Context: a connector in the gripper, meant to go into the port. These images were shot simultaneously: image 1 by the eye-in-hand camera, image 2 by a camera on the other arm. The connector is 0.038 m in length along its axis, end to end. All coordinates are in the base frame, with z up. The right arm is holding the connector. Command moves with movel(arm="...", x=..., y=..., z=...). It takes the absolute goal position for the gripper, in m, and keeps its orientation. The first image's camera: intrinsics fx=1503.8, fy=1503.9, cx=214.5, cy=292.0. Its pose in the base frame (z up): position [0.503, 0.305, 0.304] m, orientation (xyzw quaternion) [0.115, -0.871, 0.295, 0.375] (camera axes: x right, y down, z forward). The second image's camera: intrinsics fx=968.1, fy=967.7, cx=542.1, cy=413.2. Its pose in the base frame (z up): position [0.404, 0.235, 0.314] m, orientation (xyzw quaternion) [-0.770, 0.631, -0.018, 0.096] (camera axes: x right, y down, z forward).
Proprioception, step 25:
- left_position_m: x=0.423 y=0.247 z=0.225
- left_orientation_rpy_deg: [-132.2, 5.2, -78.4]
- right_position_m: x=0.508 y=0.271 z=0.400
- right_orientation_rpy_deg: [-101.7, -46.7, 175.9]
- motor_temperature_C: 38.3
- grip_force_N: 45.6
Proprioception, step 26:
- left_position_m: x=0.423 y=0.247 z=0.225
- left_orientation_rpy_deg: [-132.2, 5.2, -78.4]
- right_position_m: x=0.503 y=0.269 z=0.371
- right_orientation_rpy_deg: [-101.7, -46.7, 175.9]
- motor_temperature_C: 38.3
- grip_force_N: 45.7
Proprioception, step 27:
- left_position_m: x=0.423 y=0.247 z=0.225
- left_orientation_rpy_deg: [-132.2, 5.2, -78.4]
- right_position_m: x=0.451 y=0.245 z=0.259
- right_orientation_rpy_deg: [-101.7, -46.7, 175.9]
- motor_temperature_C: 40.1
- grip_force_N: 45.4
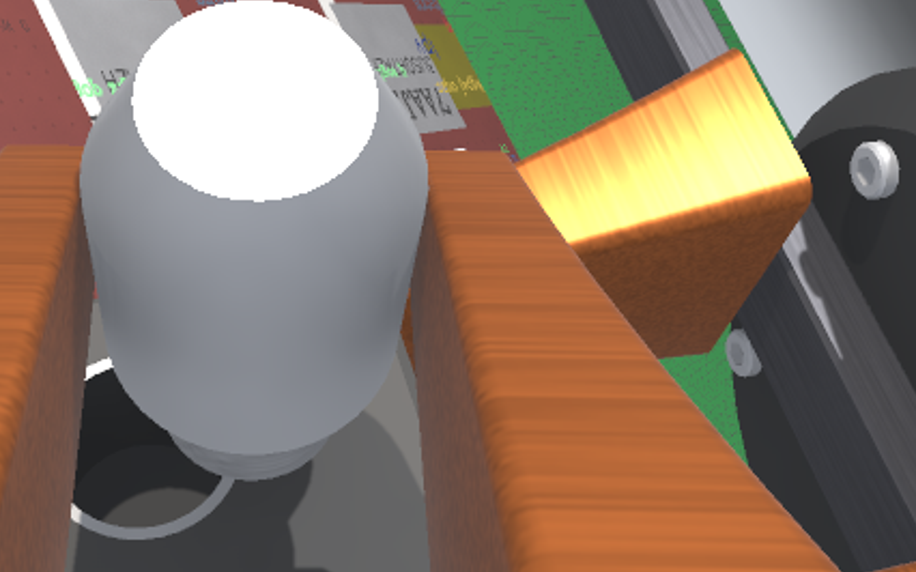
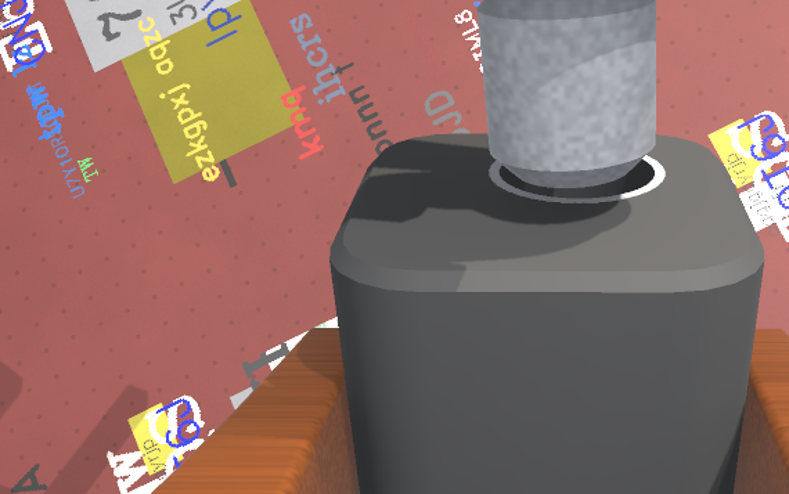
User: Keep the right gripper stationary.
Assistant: movel(arm="right", x=0.451, y=0.245, z=0.259)
